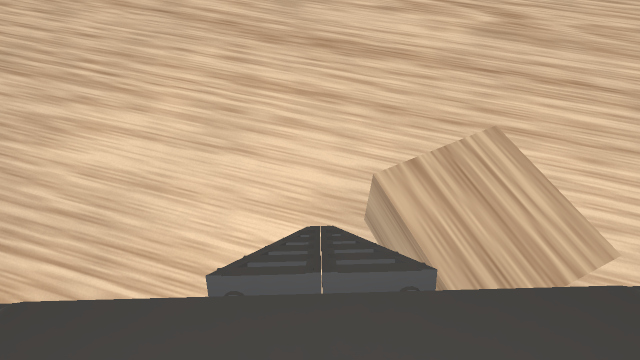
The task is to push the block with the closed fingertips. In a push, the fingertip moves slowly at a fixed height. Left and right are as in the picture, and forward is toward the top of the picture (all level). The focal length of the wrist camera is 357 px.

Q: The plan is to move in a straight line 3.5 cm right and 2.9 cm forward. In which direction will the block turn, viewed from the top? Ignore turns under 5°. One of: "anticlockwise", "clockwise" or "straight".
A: clockwise

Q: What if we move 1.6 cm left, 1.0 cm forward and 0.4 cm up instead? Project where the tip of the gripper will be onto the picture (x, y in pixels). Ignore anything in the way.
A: (273, 204)

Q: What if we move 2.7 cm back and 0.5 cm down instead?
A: (321, 324)

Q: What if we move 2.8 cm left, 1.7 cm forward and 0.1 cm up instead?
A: (242, 192)

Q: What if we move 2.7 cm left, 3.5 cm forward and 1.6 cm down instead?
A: (257, 176)
